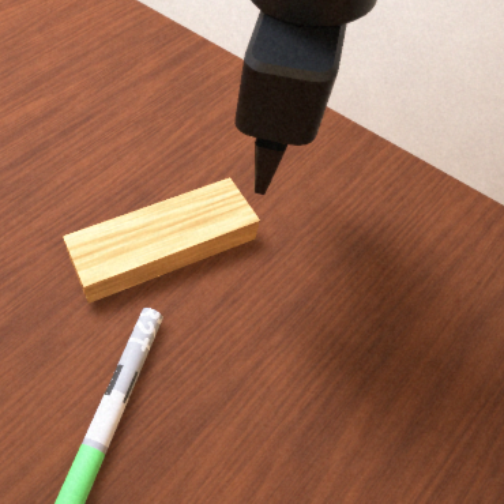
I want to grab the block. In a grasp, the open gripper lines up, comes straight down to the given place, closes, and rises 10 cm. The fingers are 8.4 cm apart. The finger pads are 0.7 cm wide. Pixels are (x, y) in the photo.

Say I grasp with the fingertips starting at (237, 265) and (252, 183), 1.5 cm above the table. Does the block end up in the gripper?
No
